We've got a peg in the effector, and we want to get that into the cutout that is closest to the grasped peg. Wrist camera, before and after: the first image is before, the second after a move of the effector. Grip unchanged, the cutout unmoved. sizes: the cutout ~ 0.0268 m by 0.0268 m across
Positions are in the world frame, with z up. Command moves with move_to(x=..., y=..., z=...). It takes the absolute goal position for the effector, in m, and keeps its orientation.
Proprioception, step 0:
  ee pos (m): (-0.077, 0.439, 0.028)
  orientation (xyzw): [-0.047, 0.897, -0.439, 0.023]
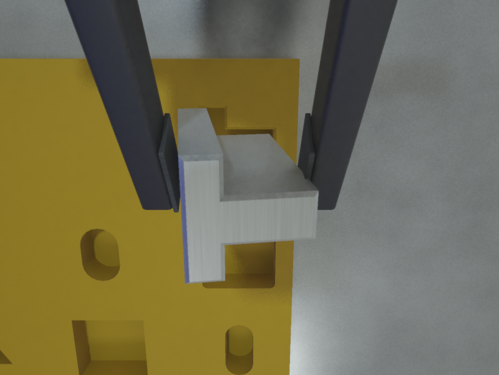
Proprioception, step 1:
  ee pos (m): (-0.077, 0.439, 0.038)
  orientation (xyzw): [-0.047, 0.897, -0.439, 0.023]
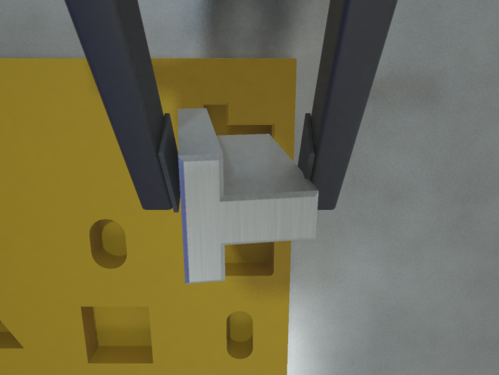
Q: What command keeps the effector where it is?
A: move_to(x=-0.077, y=0.439, z=0.038)
